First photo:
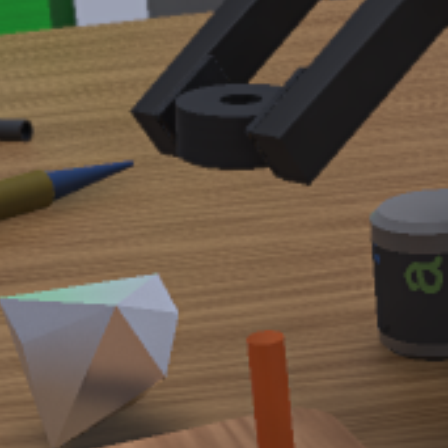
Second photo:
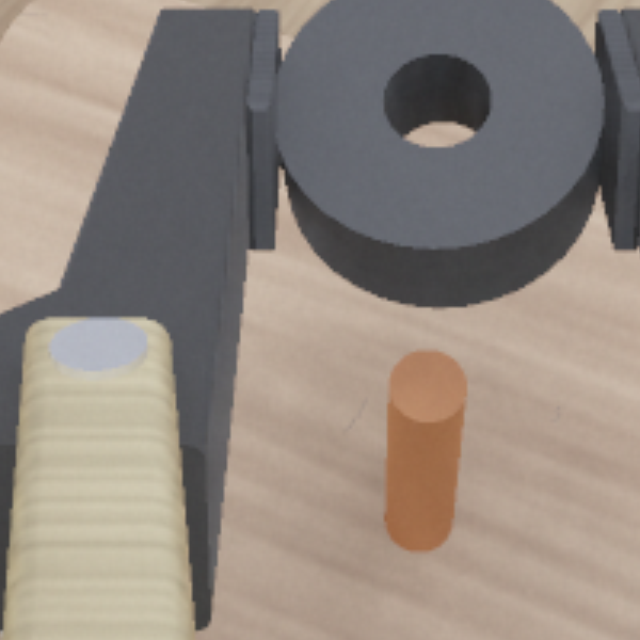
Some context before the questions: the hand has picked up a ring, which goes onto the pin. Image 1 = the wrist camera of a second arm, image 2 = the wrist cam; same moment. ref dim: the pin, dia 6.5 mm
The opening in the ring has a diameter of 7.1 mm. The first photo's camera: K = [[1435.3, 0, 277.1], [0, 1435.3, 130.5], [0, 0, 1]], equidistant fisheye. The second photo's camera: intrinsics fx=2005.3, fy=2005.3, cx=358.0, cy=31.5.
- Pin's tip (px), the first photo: (265, 337)
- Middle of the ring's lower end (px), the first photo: (242, 151)
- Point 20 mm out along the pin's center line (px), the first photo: (254, 227)
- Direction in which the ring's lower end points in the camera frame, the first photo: [0.02, 0.96, 0.27]
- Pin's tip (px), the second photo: (427, 385)
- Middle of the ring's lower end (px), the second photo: (442, 166)
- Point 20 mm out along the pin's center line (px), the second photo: (435, 271)
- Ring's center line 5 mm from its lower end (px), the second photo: (439, 130)
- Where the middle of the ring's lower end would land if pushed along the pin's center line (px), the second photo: (428, 375)
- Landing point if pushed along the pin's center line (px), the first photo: (260, 339)

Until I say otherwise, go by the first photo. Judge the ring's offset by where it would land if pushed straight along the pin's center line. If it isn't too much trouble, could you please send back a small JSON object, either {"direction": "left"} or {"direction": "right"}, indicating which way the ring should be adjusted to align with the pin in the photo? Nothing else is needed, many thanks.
{"direction": "right"}

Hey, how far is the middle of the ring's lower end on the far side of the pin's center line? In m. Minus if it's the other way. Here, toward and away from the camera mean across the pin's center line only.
-0.0006

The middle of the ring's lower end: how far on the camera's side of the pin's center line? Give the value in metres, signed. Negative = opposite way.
0.0006

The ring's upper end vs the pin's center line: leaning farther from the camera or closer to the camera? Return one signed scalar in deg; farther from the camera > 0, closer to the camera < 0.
-2

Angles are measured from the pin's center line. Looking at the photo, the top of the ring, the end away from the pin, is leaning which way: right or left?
right

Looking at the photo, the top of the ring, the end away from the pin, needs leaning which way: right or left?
left
